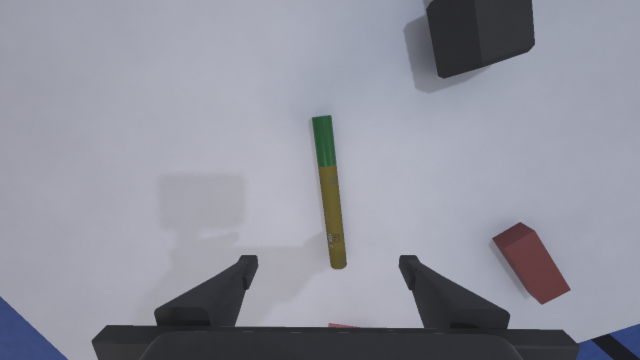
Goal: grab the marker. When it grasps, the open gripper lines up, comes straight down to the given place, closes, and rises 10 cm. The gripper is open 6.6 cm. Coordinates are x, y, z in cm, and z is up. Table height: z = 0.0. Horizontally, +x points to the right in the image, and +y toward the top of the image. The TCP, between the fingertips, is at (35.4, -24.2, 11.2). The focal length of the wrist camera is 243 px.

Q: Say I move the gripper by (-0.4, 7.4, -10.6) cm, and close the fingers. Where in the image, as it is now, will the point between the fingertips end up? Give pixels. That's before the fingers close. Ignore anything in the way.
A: (323, 100)

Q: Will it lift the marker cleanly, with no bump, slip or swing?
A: No

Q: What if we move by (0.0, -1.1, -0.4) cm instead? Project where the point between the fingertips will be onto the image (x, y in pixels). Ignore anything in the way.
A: (327, 275)

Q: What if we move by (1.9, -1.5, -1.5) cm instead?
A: (362, 269)
